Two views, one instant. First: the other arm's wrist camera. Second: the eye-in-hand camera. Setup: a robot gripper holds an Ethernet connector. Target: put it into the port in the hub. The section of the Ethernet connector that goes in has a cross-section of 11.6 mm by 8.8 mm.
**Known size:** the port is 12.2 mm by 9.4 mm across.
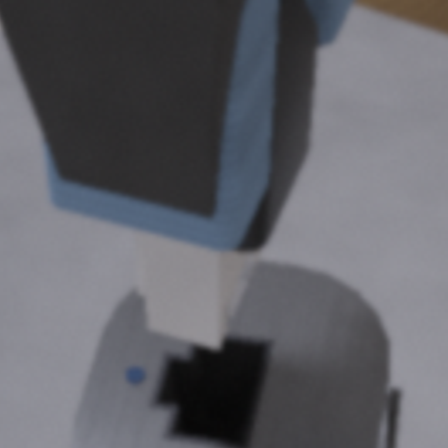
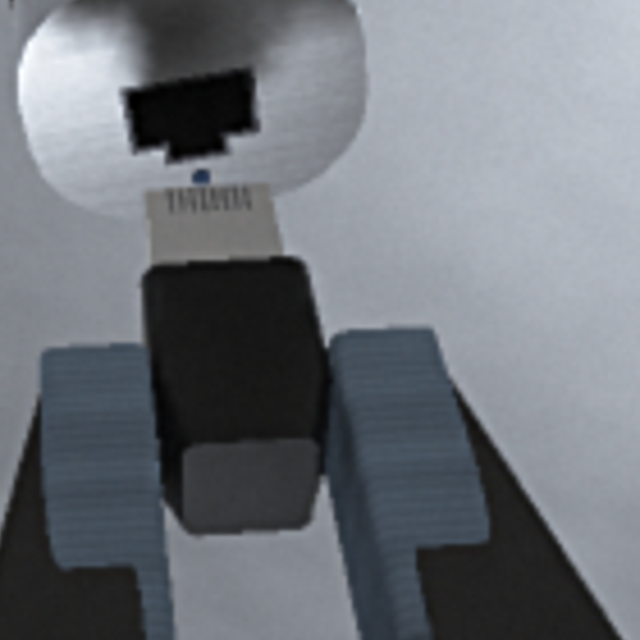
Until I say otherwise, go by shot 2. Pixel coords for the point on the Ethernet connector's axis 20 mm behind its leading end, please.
x=228, y=359

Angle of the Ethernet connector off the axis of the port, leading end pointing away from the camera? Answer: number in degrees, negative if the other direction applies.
+3

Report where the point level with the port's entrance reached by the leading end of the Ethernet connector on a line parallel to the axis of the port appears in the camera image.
x=188, y=116

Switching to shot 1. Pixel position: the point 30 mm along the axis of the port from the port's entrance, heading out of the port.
x=200, y=182

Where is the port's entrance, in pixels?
x=219, y=388

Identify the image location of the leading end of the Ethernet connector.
x=205, y=292

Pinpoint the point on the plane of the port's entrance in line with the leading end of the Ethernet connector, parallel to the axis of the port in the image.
x=214, y=384

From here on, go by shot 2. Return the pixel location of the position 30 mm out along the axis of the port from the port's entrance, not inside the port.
x=231, y=321

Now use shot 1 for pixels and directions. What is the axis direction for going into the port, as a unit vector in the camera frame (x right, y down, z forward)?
[-0.03, 0.52, 0.85]

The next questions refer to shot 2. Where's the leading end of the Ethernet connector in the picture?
x=206, y=212

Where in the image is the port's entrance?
x=191, y=111

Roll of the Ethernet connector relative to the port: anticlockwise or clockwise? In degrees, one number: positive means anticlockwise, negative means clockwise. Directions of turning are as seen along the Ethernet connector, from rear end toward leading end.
-7

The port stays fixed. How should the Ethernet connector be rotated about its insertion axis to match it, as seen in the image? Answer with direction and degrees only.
counterclockwise 7 degrees

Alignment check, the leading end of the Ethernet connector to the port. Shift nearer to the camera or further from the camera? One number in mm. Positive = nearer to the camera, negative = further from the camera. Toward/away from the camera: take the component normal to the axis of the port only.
+0.6

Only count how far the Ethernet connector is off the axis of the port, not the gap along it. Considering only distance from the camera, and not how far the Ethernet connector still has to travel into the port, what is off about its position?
It is too far from the camera

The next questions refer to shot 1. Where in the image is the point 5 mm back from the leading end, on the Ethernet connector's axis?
x=205, y=256

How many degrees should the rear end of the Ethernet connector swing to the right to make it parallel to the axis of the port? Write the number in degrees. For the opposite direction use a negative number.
-3
